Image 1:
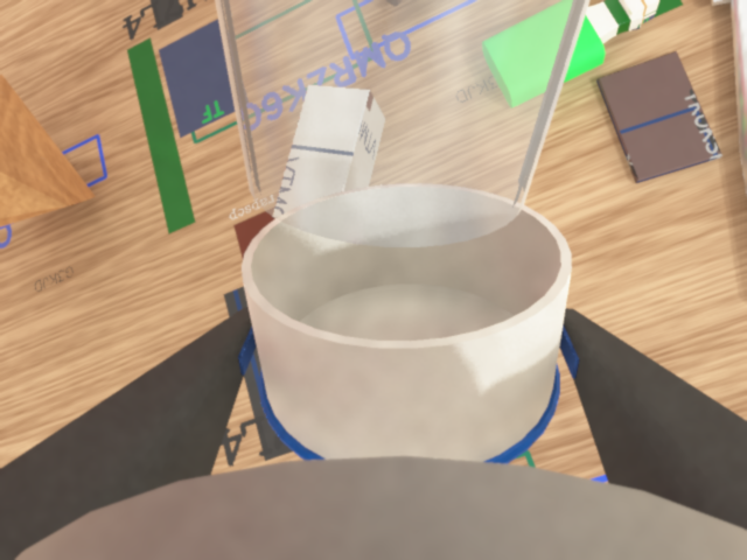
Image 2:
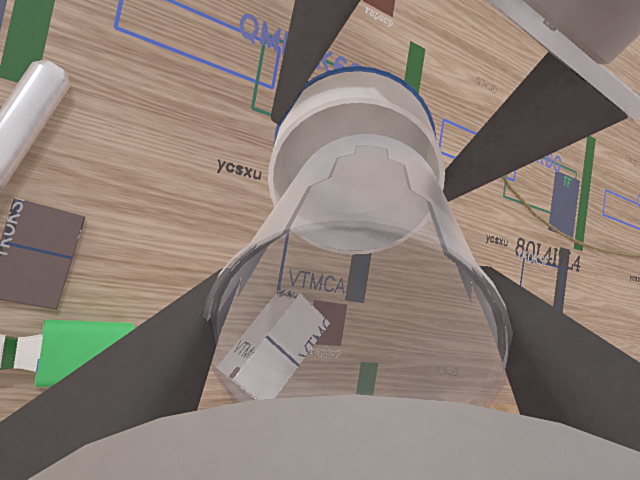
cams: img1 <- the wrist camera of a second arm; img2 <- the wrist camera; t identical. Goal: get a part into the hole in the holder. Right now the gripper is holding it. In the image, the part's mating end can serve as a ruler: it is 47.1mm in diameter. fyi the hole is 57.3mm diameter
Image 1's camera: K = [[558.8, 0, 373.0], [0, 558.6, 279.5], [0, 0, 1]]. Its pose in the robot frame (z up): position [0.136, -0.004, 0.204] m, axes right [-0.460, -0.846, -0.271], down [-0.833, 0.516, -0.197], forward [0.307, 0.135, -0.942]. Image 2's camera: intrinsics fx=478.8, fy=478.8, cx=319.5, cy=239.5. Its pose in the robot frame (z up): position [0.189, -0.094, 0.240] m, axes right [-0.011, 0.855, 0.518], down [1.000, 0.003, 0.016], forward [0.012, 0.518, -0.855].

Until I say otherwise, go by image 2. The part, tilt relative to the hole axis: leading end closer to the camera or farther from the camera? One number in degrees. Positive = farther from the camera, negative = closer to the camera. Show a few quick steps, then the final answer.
If it were straight, the part would be seen about 31° from end-on
It's seen about 27° from end-on
Its tail end leans 31 - 27 = 4° closer to the camera, so its leading end points farther from the camera
Final answer: 4

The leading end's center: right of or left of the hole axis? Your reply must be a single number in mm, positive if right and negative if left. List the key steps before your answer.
Leading end at (365, 205), hole at (355, 184)
Gap along the axis ≈ 14.4 mm
Pushed straight in, it lands at (364, 183)
Its miss has a component of 8.8 px right
Scale that way ≈ 2.9 px/mm
Offset = 8.8 / 2.9 = 3.0 mm
Final answer: 3.0
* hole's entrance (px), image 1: (403, 246)
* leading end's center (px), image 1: (387, 178)
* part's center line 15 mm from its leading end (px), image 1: (392, 90)
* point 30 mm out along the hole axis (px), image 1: (398, 82)
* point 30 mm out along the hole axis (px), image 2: (356, 232)
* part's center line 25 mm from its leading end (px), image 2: (361, 245)
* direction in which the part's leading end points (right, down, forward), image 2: [0.12, -0.51, 0.85]
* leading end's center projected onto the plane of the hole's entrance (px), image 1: (390, 251)

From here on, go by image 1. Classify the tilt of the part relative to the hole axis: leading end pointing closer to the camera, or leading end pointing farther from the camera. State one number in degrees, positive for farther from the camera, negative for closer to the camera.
1
